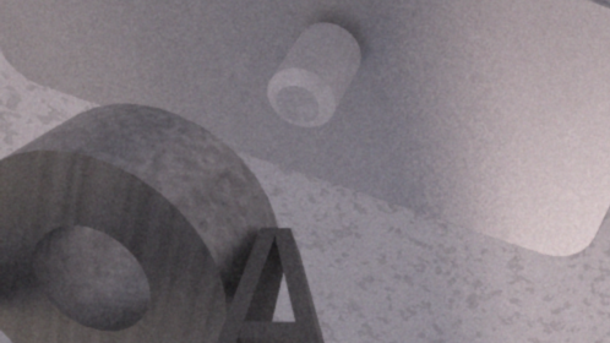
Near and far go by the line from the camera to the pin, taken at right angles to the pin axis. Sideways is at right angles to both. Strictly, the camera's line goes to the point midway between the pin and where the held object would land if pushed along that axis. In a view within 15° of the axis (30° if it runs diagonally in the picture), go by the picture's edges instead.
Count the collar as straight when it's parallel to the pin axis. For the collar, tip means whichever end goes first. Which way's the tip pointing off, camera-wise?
Away from the camera.

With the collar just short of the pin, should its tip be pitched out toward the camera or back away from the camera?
Out toward the camera

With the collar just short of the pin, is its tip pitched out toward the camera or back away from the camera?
Back away from the camera

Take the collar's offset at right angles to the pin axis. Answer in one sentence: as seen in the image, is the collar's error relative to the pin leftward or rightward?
Its error is leftward.

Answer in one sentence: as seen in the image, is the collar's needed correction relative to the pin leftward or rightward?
Its needed correction is rightward.

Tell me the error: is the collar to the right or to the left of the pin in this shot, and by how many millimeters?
To the left, 6.9 millimeters

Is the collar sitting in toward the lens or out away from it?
in

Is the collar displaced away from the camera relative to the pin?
No

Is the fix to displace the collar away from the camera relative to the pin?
Yes

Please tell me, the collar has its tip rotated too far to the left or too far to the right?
Too far to the right.
